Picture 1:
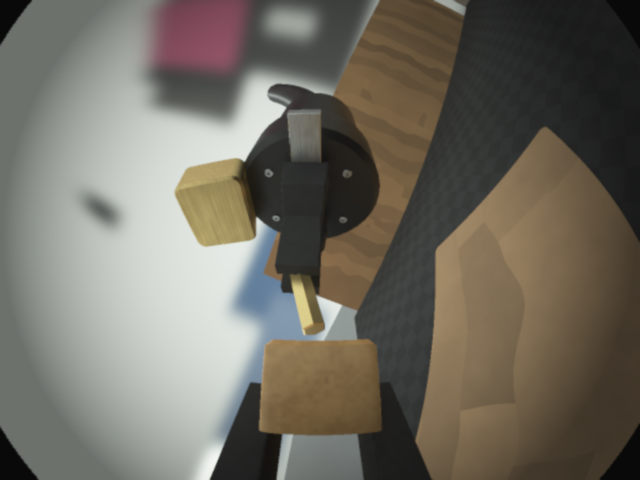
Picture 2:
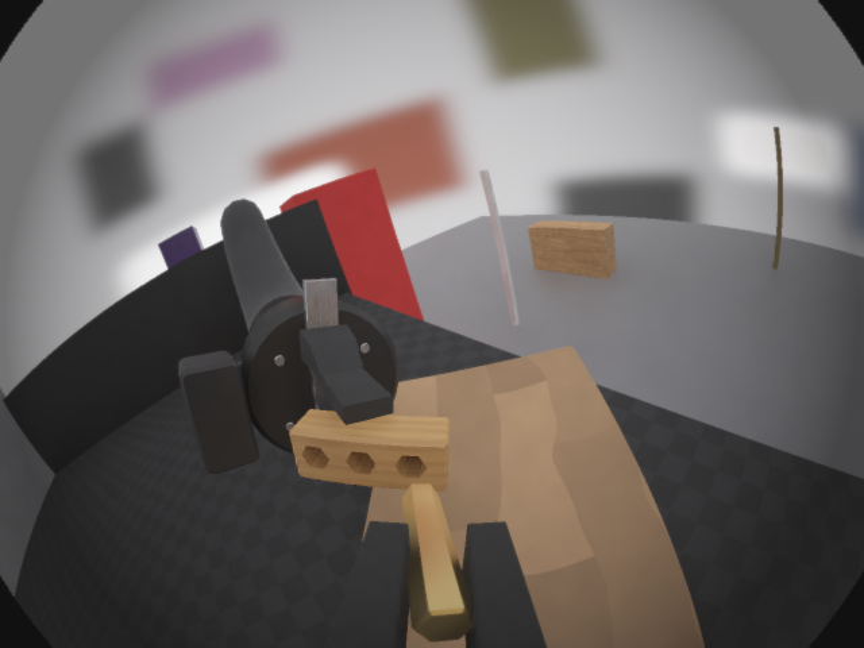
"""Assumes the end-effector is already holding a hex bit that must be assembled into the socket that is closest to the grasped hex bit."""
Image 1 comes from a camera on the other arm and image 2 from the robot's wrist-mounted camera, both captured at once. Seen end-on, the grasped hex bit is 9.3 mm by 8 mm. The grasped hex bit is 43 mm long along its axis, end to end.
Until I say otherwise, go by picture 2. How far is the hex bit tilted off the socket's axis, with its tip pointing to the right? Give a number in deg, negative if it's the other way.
-8
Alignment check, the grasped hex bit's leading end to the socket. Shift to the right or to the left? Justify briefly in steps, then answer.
Tip at (420, 496), socket at (410, 467)
Gap along the axis ≈ 13.9 mm
Pushed straight in, it lands at (425, 464)
Its miss has a component of 13.7 px to the right
Scale that way ≈ 3.45 px/mm
Offset = 13.7 / 3.45 = 4.0 mm
Final answer: left
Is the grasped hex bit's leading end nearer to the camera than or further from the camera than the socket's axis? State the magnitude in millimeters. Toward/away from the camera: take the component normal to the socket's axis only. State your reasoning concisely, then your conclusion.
Picture 2: tip at (420, 496), socket at (410, 467)
Picture 1: tip at (314, 330), socket at (317, 367)
Let g be the gap along the axis, d the offset away from picture 2's camera, and s the offset to the right in picture 2
s ≈ 4.0 mm
In picture 2 it looks 7.1 mm out along the axis: 0.62 g + 0.78 d - 0.03 s = 7.1
In picture 1 it looks 13.3 mm out along the axis: 0.99 g + 0.02 d - 0.12 s = 13.3
Solving: g = 14.0 mm, d = -1.8 mm
Final answer: nearer, 1.8 mm
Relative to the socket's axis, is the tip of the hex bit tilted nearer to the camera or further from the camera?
further
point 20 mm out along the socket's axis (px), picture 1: (317, 310)
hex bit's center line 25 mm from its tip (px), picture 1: (300, 278)
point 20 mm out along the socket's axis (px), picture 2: (400, 515)
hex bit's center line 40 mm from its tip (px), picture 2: (443, 614)
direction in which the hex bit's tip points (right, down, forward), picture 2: [-0.11, 0.07, 0.99]
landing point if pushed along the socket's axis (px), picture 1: (314, 368)
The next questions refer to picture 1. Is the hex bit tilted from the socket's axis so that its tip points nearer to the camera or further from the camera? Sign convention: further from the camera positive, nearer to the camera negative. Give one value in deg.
-11
